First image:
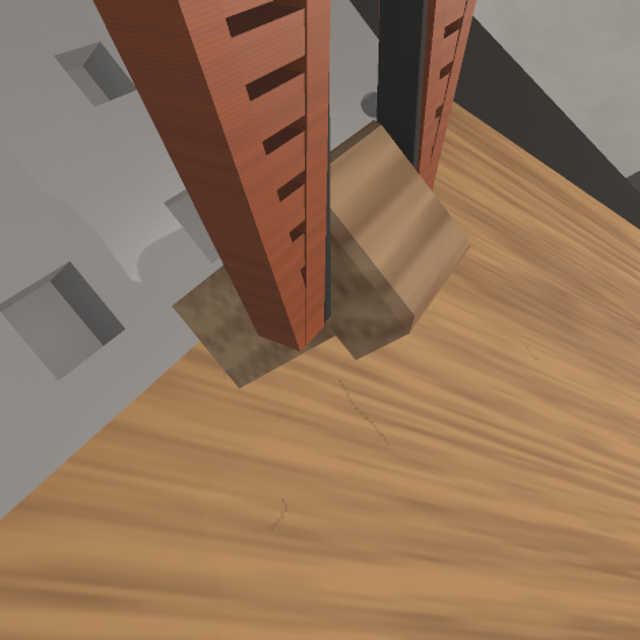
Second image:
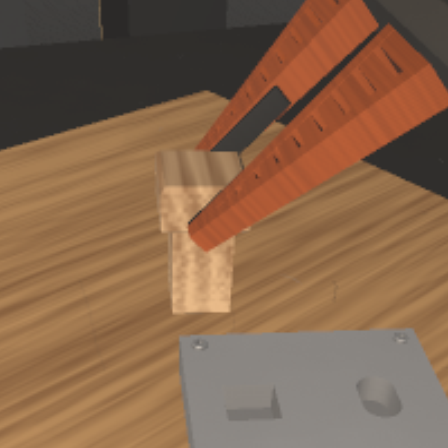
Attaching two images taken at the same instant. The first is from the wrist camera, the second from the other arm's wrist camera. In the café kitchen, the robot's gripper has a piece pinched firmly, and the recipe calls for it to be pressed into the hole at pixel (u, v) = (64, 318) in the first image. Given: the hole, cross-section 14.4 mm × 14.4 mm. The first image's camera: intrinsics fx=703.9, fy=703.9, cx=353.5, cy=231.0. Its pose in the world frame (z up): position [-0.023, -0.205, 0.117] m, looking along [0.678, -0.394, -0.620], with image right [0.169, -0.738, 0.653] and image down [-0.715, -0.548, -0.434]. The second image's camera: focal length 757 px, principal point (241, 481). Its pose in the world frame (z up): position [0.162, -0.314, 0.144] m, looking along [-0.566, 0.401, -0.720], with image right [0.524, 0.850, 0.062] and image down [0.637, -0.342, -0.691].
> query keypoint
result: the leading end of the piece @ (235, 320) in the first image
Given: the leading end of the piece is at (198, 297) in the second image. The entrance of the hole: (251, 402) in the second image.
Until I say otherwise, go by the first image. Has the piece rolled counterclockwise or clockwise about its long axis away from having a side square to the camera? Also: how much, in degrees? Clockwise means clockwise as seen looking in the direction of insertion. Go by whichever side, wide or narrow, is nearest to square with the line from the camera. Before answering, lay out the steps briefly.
Across its lower end, its midline runs from (203, 280) to (266, 359)
Square to the camera, that would run from (207, 278) to (263, 362)
So it's rolled about 7° counterclockwise
Answer: 7° counterclockwise
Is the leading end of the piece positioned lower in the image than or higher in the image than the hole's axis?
Lower
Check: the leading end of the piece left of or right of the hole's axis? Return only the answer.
Right
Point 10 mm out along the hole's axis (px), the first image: (91, 294)
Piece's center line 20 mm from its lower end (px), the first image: (331, 255)
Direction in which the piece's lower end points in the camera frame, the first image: [-0.65, 0.44, 0.62]
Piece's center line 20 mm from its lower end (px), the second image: (200, 217)
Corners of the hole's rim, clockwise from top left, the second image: (221, 385), (273, 383), (282, 418), (228, 421)
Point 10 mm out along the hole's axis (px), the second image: (254, 372)
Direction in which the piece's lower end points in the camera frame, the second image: [-0.07, 0.69, 0.72]
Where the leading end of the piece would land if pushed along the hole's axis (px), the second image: (195, 403)
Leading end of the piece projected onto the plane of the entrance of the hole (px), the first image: (123, 392)
